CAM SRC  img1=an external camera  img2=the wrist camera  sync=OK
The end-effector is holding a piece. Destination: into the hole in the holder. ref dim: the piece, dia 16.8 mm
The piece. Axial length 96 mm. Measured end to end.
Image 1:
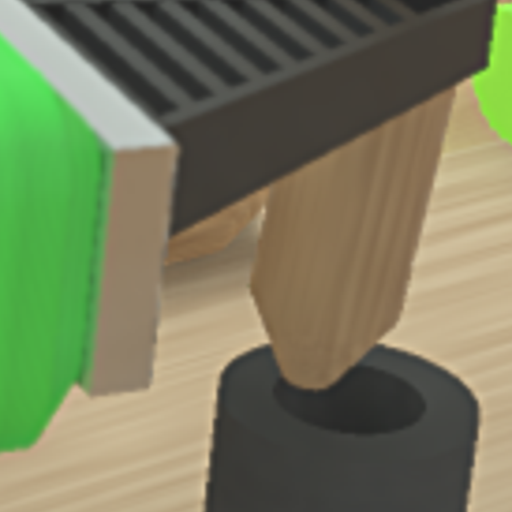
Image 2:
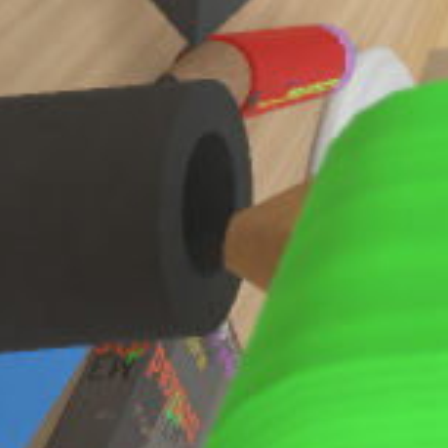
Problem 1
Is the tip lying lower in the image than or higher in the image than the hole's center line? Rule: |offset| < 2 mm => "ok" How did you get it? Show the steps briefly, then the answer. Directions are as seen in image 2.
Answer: Tip at [231, 241], hole at [210, 203]
Gap along the axis ≈ 4.3 mm
Pushed straight in, it lands at [194, 244]
Its miss has a component of 40.3 px down in the image
Scale that way ≈ 8.96 px/mm
Offset = 40.3 / 8.96 = 4.5 mm
Answer: lower
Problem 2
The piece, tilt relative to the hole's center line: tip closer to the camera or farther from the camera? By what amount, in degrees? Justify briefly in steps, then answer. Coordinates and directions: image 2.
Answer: If it were straight, the piece would be seen about 70° from end-on
It's seen about 76° from end-on
Its tail end leans 76 - 70 = 6° farther from the camera, so its tip points closer to the camera
Answer: closer, 6°
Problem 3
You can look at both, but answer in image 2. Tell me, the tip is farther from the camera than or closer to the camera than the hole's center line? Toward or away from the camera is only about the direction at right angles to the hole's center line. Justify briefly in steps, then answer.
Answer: Image 2: tip at [231, 241], hole at [210, 203]
Image 1: tip at [307, 374], hole at [349, 397]
Let g be the gap along the axis, d the offset away from image 2's camera, and s the offset downward in image 2
s ≈ 4.5 mm
In image 2 it looks 2.3 mm out along the axis: 0.93 g + 0.36 d - 0.01 s = 2.3
In image 1 it looks -4.9 mm across the axis (right is positive): 1.0 d - 0.06 s = -4.9
Solving: g = 4.3 mm, d = -4.6 mm
Answer: closer
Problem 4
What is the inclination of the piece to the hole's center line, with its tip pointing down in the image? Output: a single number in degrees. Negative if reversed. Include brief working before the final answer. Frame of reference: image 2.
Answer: Tip at [231, 241]
10 mm back along its center line: [319, 243]
If it were straight, that would be at [318, 234]
The difference has a component of 9.6 px down in the image
At about 9.16 px/mm, that's 9.6 / 9.16 = 1.0 mm
Its tail end leans asin(1.0 / 10) = 6° that way, so its tip points up in the image
Answer: -6
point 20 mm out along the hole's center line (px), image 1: [371, 232]
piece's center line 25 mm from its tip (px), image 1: [353, 178]
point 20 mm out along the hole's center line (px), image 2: [377, 189]
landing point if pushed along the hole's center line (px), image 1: [303, 409]
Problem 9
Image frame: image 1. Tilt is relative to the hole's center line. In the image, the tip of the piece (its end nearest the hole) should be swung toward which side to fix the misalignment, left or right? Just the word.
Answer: right
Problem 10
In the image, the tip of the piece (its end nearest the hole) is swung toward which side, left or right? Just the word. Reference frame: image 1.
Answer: left
